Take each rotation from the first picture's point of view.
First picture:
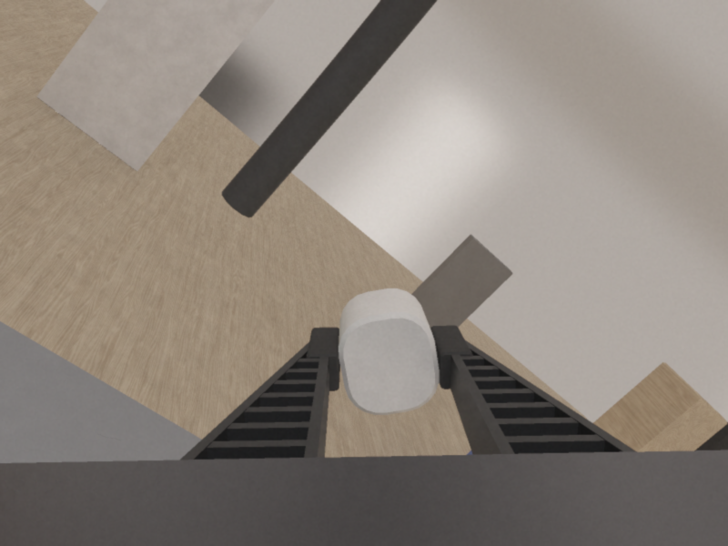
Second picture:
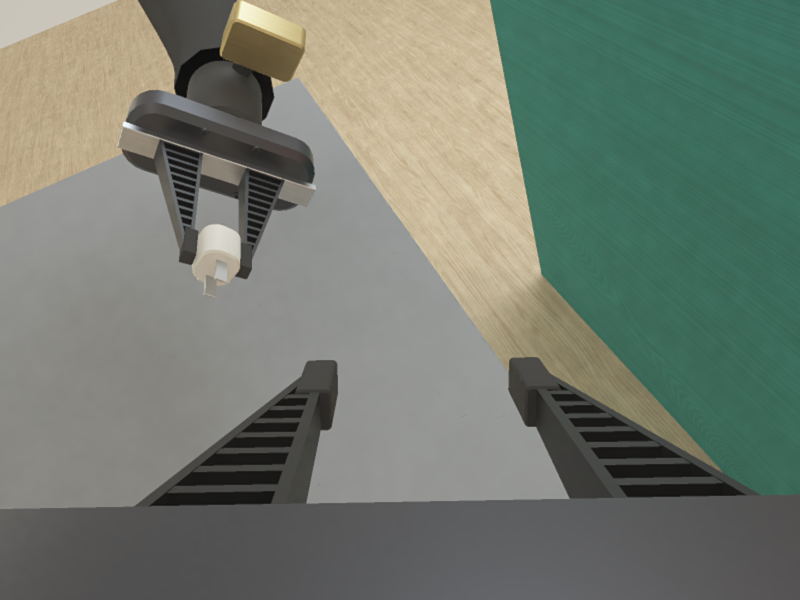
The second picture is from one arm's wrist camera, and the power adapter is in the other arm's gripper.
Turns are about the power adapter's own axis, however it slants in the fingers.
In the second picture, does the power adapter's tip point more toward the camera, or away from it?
Toward

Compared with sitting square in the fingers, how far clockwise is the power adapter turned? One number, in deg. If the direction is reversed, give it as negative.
-9

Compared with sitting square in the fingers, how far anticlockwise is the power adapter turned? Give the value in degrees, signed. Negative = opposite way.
9
